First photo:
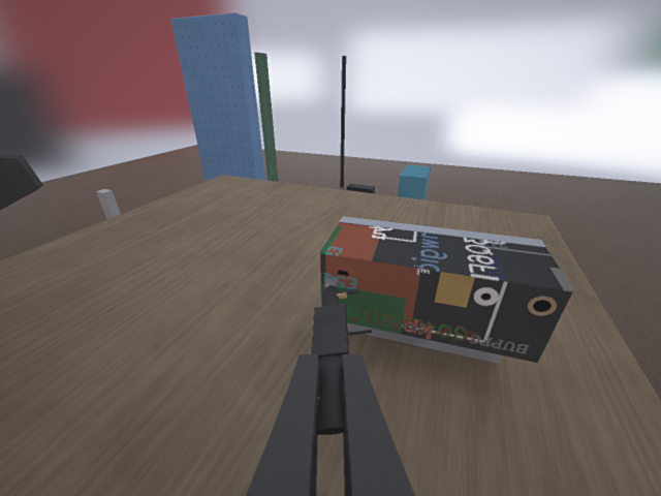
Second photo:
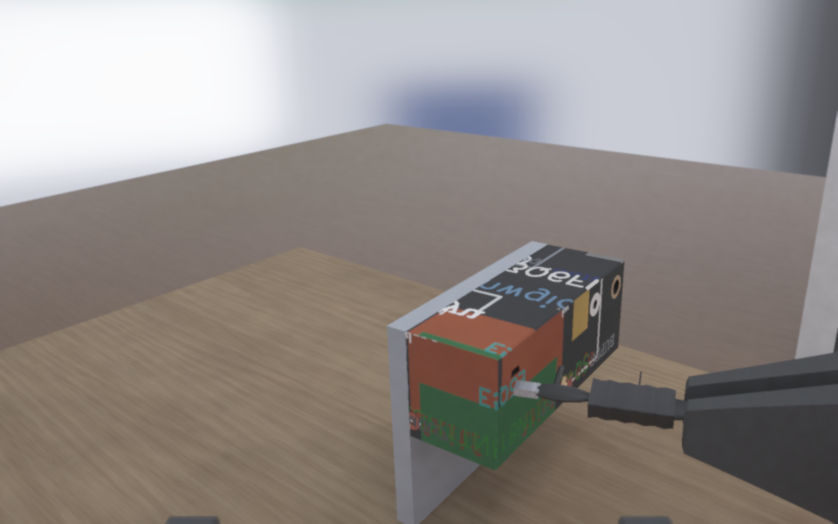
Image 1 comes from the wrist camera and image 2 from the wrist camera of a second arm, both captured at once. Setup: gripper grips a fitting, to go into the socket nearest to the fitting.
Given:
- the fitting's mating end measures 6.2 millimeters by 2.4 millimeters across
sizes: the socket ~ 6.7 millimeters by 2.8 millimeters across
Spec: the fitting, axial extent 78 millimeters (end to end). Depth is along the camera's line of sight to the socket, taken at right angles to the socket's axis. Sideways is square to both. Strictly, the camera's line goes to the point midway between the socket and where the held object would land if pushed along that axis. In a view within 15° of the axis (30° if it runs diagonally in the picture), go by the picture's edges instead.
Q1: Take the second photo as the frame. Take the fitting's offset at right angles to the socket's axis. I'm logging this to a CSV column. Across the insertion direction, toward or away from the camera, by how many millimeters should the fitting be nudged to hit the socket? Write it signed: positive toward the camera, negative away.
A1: -3.5
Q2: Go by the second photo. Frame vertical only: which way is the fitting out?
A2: Toward the bottom
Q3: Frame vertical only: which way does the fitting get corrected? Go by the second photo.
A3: Toward the top
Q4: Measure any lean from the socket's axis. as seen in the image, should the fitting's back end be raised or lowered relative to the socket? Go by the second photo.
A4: it should be lowered.
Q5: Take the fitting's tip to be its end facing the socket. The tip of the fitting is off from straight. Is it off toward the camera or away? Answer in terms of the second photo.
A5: toward
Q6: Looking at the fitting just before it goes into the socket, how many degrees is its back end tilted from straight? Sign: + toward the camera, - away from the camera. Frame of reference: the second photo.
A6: -14°
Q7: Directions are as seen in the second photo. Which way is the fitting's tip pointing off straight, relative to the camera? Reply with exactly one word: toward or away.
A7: toward
